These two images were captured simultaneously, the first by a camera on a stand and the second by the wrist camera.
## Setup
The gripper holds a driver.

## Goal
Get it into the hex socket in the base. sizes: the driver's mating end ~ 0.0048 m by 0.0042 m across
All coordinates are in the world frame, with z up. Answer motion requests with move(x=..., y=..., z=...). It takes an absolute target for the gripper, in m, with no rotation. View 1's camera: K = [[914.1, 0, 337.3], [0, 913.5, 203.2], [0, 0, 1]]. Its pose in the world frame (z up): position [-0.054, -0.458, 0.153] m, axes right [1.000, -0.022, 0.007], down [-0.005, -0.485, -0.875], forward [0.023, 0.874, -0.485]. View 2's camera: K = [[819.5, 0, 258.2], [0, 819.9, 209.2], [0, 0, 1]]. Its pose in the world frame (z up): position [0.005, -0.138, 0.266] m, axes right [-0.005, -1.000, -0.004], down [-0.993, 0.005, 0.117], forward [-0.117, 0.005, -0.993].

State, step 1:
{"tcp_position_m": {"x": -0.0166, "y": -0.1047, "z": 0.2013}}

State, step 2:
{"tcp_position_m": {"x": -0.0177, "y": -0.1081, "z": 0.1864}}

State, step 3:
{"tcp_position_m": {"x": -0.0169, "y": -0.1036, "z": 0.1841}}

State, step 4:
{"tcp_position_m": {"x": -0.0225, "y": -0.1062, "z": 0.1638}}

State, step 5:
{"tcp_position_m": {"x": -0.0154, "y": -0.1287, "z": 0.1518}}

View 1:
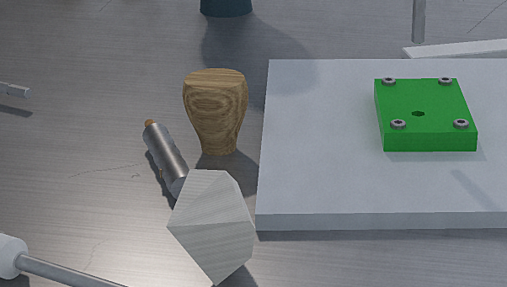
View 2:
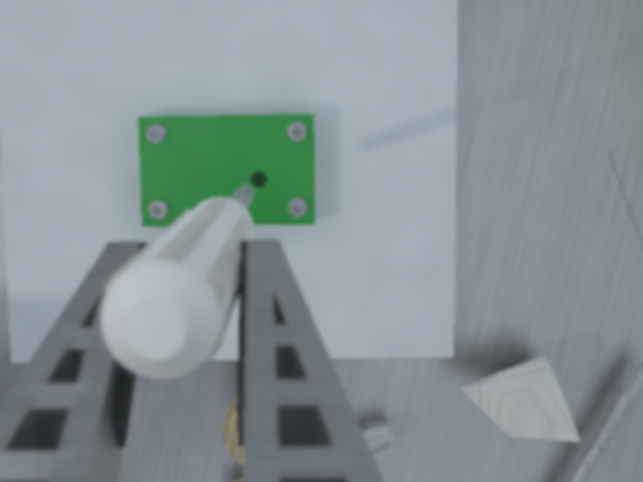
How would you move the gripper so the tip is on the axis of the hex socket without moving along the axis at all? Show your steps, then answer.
Now at {"x": -0.0154, "y": -0.1287, "z": 0.1518}
Move by {"x": 0.0011, "y": -0.0033, "z": 0.0000}
x: -0.0154 + 0.0011 = -0.0143
y: -0.1287 - 0.0033 = -0.1320
z: 0.1518 + 0.0000 = 0.1518
Answer: move(x=-0.0143, y=-0.1320, z=0.1518)
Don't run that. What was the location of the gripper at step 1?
{"x": -0.0166, "y": -0.1047, "z": 0.2013}
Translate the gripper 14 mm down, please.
move(x=-0.0154, y=-0.1287, z=0.1378)
